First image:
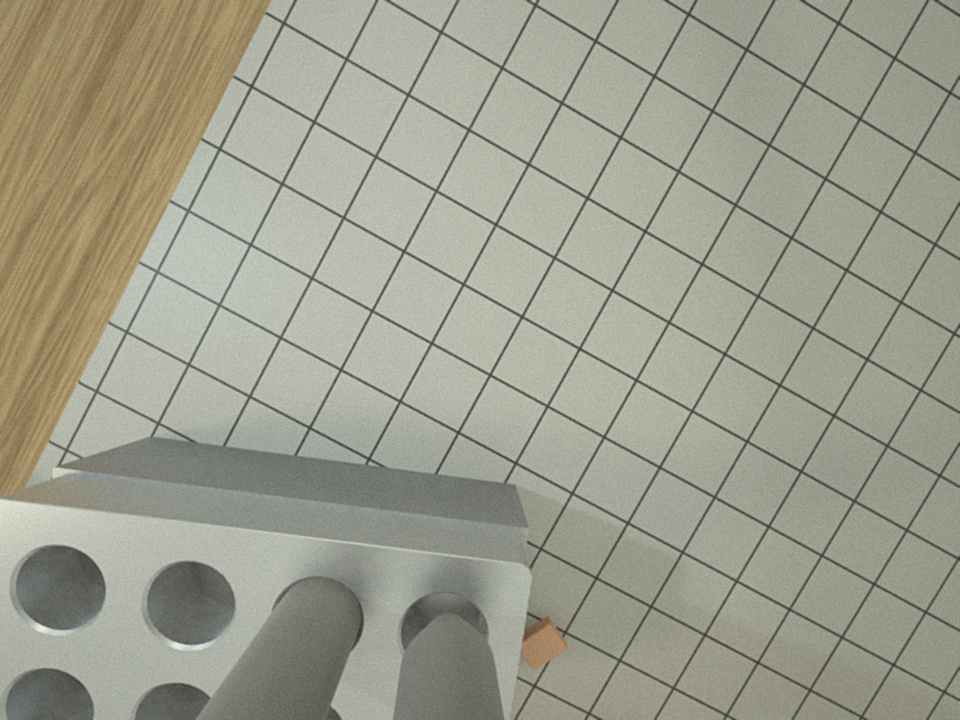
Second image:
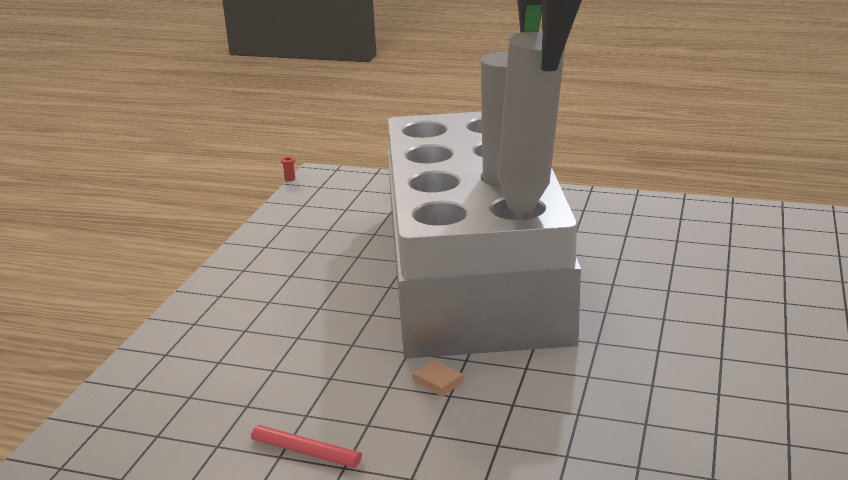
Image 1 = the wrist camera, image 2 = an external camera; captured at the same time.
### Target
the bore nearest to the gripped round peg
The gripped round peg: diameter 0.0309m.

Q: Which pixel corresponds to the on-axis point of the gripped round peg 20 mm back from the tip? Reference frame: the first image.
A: (448, 673)

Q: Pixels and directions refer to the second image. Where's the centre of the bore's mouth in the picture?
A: (517, 207)

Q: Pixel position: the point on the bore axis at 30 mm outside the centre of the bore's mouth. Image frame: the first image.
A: (437, 707)

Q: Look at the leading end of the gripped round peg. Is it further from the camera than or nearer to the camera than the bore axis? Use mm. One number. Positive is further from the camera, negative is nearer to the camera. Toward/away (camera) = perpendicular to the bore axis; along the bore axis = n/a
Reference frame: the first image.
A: -1.6

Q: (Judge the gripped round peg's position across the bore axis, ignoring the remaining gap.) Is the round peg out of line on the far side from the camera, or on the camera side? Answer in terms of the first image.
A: On the camera side, 1.6 mm.

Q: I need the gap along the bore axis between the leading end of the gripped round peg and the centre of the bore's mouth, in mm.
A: 0.8

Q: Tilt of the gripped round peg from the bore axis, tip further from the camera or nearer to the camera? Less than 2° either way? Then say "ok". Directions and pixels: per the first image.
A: Further

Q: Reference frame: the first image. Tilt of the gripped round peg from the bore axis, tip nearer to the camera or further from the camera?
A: Further

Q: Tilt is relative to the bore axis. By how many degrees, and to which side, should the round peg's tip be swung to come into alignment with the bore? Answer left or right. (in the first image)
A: 3 degrees, right

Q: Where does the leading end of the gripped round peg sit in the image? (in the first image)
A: (447, 633)

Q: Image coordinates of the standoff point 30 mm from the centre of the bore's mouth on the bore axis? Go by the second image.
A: (517, 161)

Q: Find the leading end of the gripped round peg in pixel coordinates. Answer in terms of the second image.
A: (520, 207)

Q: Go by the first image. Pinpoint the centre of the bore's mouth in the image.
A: (443, 635)

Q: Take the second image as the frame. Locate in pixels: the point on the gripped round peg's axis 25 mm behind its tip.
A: (524, 169)

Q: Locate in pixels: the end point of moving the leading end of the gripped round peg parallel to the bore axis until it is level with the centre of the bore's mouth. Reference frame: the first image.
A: (447, 632)

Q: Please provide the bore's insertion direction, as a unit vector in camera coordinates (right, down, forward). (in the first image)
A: [-0.03, -0.06, 1.00]

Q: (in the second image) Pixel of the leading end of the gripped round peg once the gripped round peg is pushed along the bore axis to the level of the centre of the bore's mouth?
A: (520, 208)

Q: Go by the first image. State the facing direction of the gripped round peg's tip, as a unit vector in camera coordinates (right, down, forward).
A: [-0.08, 0.01, 1.00]

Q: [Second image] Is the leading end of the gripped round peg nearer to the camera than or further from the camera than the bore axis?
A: Nearer

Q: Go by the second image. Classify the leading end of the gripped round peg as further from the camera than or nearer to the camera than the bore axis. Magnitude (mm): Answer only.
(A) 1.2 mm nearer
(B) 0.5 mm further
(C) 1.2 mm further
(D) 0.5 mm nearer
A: A

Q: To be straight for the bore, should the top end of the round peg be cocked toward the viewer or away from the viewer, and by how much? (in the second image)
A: Away from the viewer, 2°

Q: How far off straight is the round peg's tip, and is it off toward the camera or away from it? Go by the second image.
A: 2°, away from the camera
